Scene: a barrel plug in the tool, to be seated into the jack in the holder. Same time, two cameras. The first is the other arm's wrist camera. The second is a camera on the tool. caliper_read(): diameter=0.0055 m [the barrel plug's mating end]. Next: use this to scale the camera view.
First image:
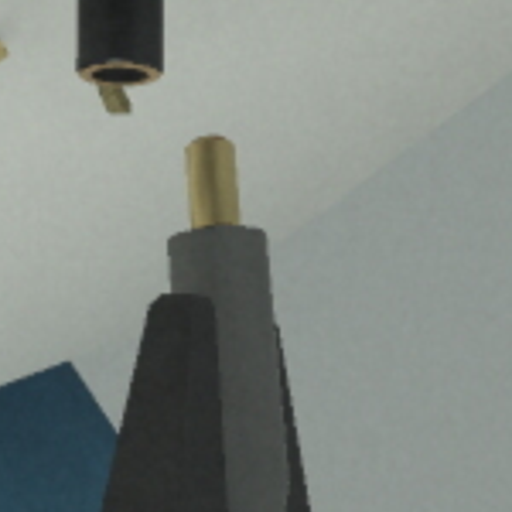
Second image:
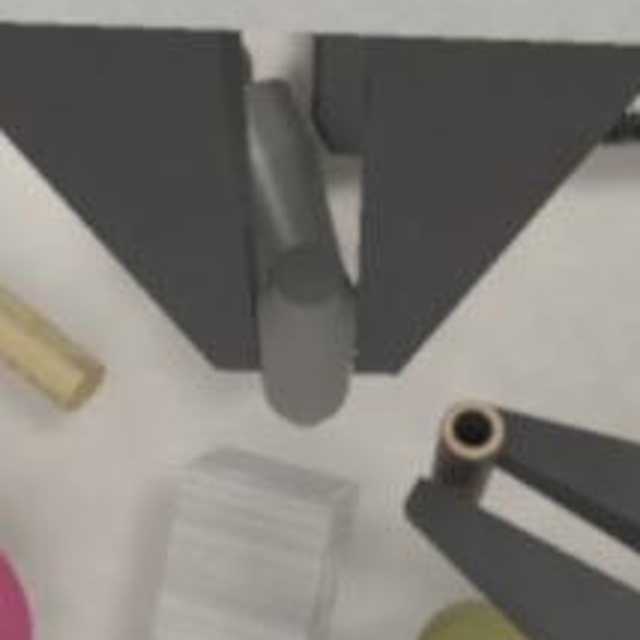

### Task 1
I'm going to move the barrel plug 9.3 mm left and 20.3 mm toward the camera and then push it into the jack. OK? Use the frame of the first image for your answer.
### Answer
Not yet. Tilt the barrel plug's back end 3.7° left and 3.4° away from the camera, pivoting on its tip. Then make that move, and guide it straight in.
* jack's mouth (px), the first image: (119, 75)
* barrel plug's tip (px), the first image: (209, 140)
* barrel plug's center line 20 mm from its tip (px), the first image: (223, 321)
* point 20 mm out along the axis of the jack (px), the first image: (118, 279)
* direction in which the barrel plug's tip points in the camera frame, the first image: [-0.06, -0.93, 0.35]
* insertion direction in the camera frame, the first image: [0.00, -0.96, 0.30]
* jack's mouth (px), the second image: (472, 428)
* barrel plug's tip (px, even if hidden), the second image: (305, 411)
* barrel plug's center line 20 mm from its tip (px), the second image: (306, 358)
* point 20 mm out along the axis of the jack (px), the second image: (490, 365)
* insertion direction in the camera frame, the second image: [-0.04, 0.37, 0.93]
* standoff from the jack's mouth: 1.7 mm
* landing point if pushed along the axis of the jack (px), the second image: (305, 416)
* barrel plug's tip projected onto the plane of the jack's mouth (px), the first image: (209, 125)
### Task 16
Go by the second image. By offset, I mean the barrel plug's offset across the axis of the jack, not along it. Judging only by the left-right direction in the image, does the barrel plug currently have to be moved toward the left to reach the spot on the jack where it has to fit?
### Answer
No
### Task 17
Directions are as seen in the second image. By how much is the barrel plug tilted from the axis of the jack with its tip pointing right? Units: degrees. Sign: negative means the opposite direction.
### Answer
-1.8
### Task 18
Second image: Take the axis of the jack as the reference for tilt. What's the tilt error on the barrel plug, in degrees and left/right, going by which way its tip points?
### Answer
1.8° left
